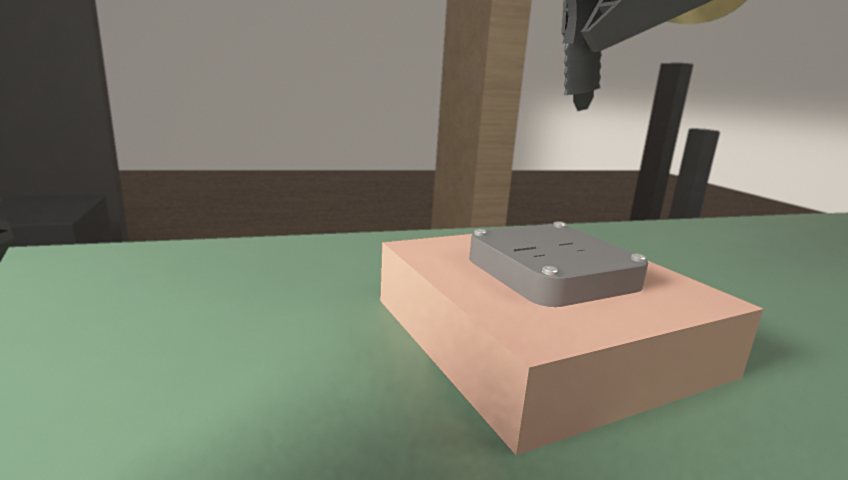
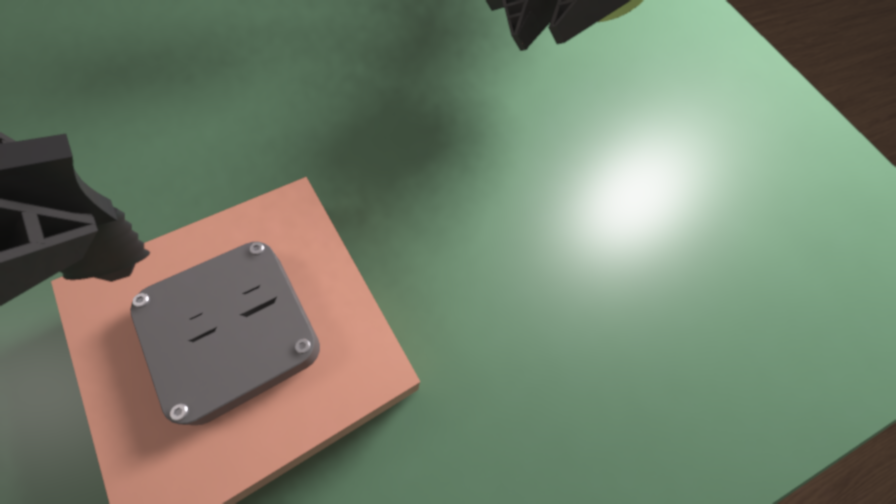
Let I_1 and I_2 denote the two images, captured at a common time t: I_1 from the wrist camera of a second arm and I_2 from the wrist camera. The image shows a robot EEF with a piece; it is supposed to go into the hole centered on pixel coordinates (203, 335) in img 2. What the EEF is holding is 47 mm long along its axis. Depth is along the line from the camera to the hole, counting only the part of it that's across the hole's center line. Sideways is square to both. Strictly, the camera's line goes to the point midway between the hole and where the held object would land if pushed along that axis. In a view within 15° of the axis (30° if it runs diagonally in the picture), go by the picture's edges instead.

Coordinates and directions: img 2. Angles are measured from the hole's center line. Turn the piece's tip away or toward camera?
toward
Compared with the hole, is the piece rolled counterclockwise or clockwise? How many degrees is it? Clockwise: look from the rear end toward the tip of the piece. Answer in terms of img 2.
0 deg
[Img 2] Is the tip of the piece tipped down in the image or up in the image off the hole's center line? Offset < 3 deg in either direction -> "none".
Down
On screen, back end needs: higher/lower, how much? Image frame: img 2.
Lower, 11°
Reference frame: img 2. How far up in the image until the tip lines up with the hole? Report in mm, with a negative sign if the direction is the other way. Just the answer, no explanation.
-3.3
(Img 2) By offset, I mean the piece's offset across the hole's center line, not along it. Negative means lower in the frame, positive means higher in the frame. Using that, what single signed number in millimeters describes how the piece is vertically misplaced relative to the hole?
+3.3 mm
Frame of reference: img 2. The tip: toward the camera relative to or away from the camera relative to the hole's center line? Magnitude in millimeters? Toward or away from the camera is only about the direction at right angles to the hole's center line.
Toward, 2.0 mm
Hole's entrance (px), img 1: (567,244)
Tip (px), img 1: (582,110)
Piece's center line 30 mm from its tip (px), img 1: (583,31)
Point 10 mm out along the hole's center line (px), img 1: (570,222)
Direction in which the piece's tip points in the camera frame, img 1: [0.12, 0.90, 0.42]
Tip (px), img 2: (120,278)
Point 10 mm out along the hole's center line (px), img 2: (191,329)
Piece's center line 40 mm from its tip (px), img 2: (35,178)
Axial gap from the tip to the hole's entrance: 58.3 mm
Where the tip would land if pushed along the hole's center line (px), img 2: (213,330)
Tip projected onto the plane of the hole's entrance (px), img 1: (560,244)
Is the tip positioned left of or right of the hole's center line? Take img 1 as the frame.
Left
